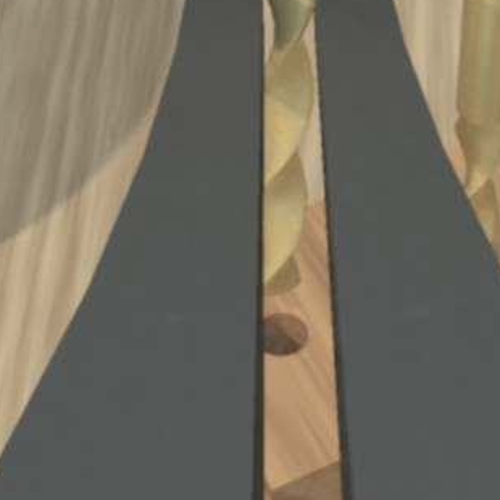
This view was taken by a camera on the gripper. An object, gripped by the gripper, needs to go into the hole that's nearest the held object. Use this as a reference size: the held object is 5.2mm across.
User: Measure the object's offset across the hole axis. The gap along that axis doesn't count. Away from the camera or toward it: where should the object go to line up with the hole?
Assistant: Away from it
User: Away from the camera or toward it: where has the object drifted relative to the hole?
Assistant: Toward it
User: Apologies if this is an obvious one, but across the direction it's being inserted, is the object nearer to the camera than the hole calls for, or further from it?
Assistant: nearer
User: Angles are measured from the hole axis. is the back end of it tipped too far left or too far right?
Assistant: right
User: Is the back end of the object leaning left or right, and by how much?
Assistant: Right, 3°
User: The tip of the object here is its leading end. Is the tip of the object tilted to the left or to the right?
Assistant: The tip is tilted to the left.
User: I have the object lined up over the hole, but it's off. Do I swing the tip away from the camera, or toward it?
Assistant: Away from the camera.
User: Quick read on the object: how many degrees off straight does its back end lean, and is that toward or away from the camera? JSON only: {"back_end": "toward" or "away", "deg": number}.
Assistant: {"back_end": "away", "deg": 5}
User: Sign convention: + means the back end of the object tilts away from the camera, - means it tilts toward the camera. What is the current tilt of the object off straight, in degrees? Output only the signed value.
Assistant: +5
